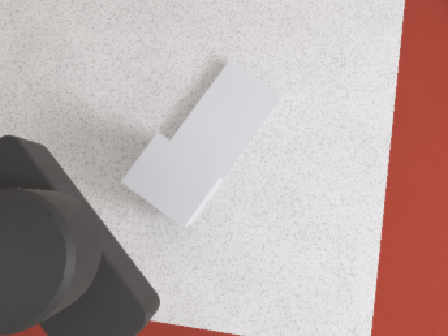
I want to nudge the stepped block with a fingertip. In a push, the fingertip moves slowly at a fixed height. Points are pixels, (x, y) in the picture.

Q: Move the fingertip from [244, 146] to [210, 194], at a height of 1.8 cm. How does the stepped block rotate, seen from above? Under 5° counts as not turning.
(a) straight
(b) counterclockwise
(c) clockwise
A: c

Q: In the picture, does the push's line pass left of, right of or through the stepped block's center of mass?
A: Right of it

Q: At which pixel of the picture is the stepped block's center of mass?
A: [189, 165]

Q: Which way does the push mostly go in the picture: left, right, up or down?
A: down
